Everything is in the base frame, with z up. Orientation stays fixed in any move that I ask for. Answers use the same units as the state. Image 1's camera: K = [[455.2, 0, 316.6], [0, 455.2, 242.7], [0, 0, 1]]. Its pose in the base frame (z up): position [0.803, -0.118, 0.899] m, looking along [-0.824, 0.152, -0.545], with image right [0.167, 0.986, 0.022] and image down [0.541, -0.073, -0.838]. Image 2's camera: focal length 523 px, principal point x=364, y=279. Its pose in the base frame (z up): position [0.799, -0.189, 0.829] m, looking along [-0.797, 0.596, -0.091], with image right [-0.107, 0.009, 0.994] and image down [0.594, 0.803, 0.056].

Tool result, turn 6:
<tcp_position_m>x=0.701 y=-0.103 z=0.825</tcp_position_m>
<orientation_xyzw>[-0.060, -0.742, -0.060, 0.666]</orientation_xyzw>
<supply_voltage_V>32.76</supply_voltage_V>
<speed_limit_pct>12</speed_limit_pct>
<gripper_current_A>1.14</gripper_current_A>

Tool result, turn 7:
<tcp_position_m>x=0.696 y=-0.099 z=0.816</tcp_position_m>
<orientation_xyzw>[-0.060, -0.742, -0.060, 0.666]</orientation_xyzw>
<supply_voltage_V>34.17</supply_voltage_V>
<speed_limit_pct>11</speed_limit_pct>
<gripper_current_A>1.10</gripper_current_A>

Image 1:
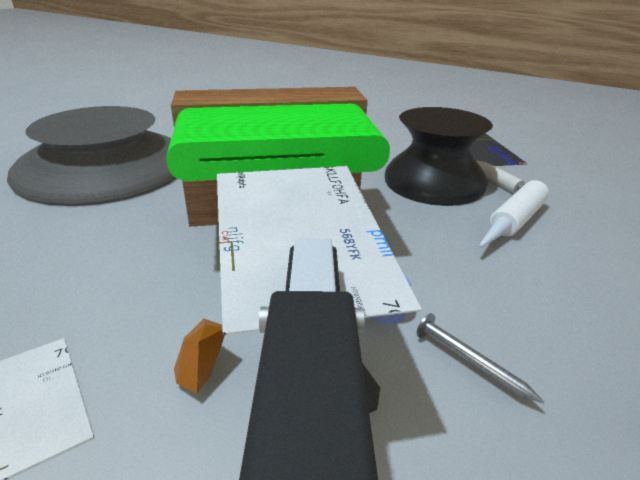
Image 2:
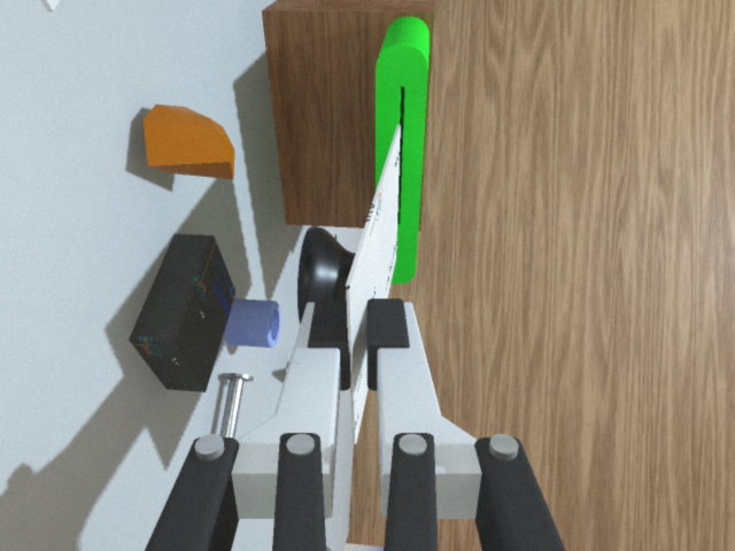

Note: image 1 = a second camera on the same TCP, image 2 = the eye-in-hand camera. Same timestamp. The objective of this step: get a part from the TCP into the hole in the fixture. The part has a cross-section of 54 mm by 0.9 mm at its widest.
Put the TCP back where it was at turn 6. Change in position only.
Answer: x=0.005 y=-0.004 z=0.009

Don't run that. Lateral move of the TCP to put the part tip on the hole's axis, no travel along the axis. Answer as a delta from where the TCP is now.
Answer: x=0.000 y=-0.007 z=0.000
